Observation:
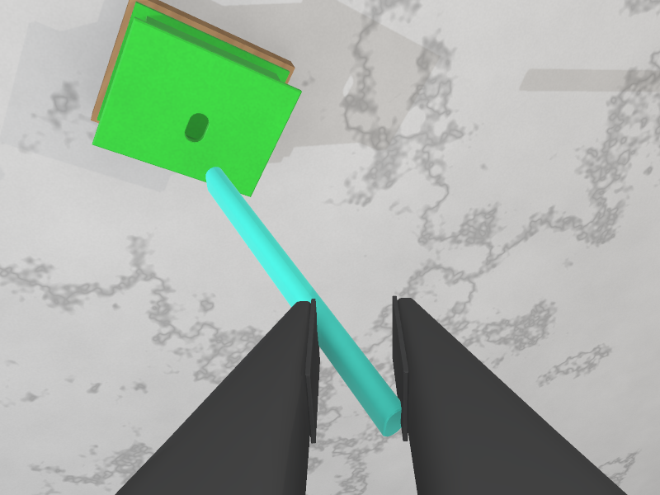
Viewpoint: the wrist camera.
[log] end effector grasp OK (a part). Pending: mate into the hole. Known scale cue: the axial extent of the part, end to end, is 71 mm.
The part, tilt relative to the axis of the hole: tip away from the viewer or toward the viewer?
Toward
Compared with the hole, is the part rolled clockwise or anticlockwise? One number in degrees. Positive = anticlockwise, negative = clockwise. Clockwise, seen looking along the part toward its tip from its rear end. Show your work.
Across its tip, its midline runs from (206, 182) to (222, 177)
Matched to the hole, that would run from (206, 178) to (222, 181)
So it's rolled about 30° anticlockwise
Final answer: 30
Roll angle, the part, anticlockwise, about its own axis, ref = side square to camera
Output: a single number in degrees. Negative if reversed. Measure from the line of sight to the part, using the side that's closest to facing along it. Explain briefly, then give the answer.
Across its tip, its midline runs from (206, 182) to (222, 177)
Square to the camera, that would run from (207, 185) to (221, 174)
So it's rolled about 23° clockwise
Final answer: -23
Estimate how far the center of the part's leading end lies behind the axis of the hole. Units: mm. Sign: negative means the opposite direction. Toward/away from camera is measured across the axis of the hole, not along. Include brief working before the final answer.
Tip at (214, 179), hole at (197, 128)
Gap along the axis ≈ 28.5 mm
Pushed straight in, it lands at (205, 131)
Its miss has a component of 4.6 px away from the viewer
Scale that way ≈ 3.51 px/mm
Offset = 4.6 / 3.51 = 1.3 mm
Final answer: 1.3
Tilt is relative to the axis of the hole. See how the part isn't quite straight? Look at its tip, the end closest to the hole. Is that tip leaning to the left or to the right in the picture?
Left
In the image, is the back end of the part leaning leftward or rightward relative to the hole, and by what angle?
Rightward, 16°
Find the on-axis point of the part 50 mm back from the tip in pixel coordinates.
(324, 328)
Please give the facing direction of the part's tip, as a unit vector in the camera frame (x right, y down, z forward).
[-0.52, -0.60, 0.61]
